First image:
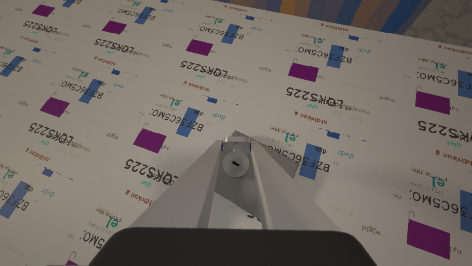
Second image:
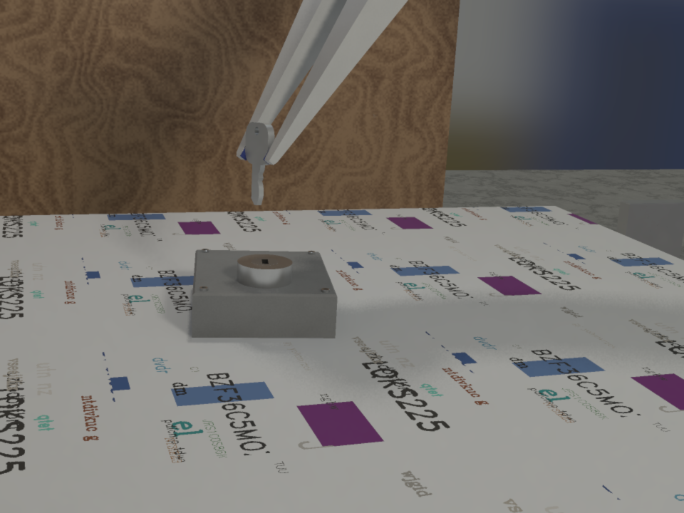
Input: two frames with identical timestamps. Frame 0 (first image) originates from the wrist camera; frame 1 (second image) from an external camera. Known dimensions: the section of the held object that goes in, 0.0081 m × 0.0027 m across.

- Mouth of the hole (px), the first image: (235, 163)
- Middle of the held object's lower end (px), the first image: (236, 152)
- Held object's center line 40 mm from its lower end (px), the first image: (236, 139)
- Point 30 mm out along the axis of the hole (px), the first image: (233, 156)
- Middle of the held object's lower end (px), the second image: (257, 204)
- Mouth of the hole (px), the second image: (265, 261)
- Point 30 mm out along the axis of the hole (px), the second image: (267, 204)
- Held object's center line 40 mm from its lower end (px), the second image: (260, 125)
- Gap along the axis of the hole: 29.7 mm
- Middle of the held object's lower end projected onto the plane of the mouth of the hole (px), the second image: (255, 261)
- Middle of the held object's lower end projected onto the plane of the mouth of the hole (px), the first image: (238, 159)

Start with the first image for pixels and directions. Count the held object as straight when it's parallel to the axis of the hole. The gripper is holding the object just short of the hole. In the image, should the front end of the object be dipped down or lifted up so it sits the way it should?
down

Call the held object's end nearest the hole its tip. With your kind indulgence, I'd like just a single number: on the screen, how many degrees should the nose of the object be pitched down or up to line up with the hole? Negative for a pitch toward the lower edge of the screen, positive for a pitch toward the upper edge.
-3.0°

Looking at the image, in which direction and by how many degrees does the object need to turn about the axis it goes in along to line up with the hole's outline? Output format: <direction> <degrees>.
clockwise 29.7

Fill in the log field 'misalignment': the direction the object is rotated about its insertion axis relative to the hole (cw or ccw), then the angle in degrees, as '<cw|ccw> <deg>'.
ccw 29.7

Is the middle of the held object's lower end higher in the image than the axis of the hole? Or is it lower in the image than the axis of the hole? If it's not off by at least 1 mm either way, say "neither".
Higher

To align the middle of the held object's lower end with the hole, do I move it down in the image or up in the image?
Down

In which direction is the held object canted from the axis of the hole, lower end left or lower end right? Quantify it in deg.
Left, 4.4°

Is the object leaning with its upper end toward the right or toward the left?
Its upper end is leaning toward the right.

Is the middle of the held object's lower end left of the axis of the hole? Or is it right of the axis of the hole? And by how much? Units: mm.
Right, 2.7 mm
